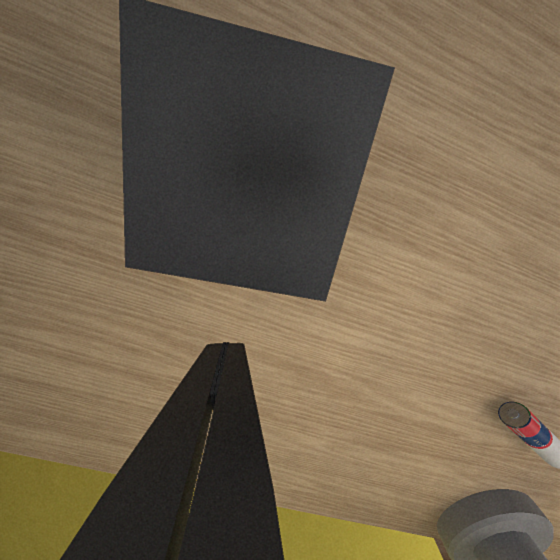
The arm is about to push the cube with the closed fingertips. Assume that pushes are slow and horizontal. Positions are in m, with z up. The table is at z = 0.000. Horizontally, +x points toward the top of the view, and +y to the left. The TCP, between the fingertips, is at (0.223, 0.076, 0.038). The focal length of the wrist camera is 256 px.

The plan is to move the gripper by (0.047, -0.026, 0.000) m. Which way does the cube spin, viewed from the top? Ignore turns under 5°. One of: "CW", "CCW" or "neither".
CCW
